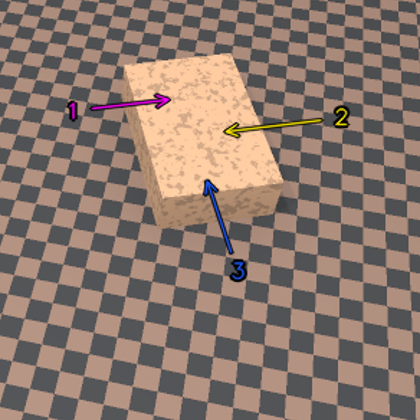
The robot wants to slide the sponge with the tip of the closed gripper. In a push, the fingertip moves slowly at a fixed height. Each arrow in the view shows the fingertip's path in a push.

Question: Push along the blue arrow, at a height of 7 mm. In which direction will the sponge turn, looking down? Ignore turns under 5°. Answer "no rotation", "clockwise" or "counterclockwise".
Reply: no rotation
